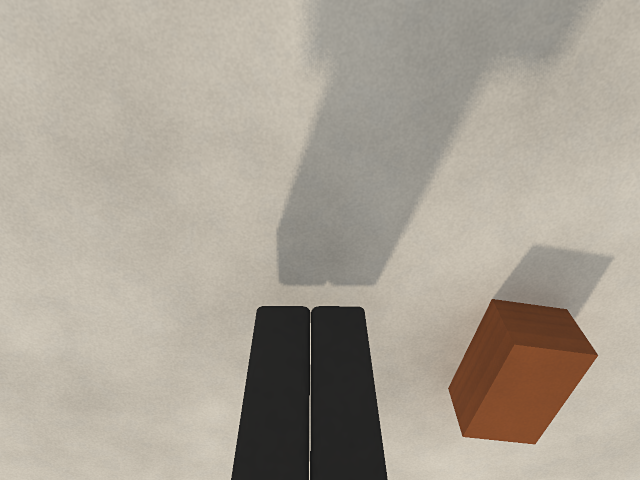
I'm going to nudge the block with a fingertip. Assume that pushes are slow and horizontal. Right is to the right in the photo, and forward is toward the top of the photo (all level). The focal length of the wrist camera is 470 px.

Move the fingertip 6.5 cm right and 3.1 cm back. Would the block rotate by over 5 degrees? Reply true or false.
true

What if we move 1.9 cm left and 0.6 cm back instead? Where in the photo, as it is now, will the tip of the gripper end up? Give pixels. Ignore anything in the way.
(238, 351)

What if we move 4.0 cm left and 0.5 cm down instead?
(159, 321)

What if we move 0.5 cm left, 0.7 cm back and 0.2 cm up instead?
(290, 360)
